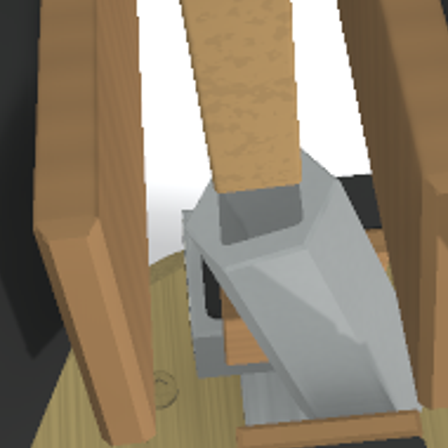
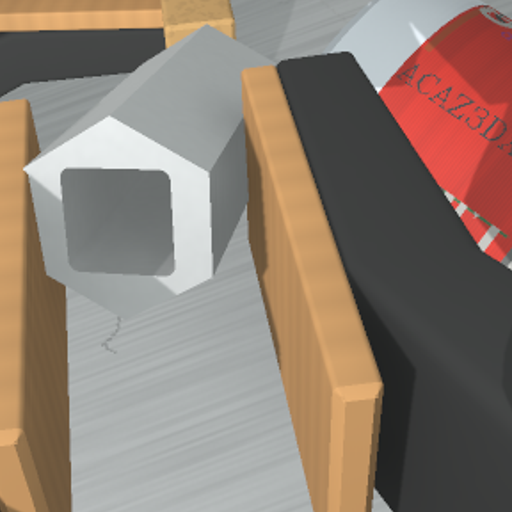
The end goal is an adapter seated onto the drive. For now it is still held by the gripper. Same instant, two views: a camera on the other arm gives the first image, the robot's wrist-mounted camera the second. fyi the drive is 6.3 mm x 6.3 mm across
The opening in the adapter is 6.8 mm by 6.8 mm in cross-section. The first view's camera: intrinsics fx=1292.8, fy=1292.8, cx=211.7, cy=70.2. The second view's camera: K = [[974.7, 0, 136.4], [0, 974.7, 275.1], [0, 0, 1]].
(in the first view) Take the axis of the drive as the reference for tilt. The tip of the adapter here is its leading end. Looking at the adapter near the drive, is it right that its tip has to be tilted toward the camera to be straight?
Yes
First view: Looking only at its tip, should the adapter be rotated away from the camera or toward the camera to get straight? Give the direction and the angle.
Toward the camera, 15.6°
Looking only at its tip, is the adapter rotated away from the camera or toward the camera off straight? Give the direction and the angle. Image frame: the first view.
Away from the camera, 15.6°
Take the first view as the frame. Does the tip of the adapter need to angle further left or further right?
Further right
